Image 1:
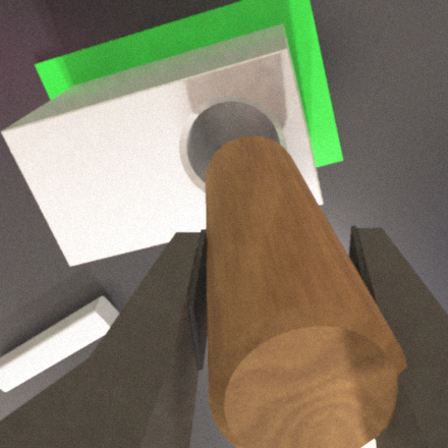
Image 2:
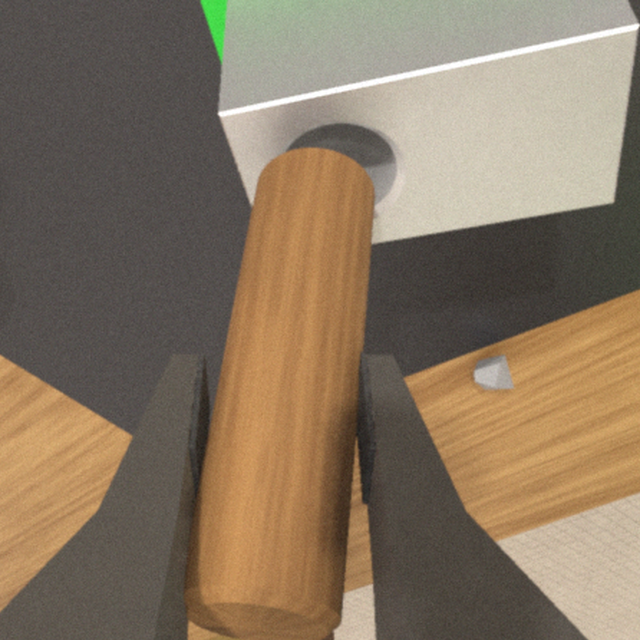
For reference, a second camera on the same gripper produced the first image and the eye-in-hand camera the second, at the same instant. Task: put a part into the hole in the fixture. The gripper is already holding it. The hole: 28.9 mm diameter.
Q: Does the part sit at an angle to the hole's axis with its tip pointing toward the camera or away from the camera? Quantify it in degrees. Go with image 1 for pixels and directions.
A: away, 5 degrees
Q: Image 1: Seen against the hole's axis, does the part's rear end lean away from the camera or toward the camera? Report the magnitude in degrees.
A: toward, 5 degrees
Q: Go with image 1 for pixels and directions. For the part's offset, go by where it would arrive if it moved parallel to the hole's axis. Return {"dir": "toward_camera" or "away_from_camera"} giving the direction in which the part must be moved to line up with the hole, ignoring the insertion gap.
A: {"dir": "toward_camera"}
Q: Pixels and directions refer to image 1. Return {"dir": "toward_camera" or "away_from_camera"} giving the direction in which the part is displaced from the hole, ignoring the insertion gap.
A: {"dir": "away_from_camera"}
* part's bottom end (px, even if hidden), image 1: [251, 180]
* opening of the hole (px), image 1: [232, 151]
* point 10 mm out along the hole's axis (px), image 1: [230, 161]
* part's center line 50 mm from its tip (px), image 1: [270, 249]
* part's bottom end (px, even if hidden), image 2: [316, 188]
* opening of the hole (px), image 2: [338, 179]
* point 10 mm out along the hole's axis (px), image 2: [339, 207]
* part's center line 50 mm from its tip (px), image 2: [291, 370]
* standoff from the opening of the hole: 10.3 mm
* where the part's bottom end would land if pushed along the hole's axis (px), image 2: [315, 159]
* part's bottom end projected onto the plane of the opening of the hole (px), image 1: [252, 169]
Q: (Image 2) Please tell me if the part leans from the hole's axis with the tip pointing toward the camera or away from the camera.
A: toward
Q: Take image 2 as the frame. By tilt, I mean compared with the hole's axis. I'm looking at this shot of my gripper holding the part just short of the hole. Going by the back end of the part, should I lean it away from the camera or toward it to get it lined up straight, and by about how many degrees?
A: Toward the camera, 3°
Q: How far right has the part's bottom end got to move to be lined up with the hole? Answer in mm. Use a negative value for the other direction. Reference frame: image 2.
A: 5.3
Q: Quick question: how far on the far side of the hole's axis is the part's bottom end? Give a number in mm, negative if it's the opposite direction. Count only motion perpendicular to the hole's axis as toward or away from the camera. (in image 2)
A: -6.3
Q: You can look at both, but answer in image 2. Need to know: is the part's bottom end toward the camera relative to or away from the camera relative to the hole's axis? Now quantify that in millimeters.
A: toward, 6.3 mm
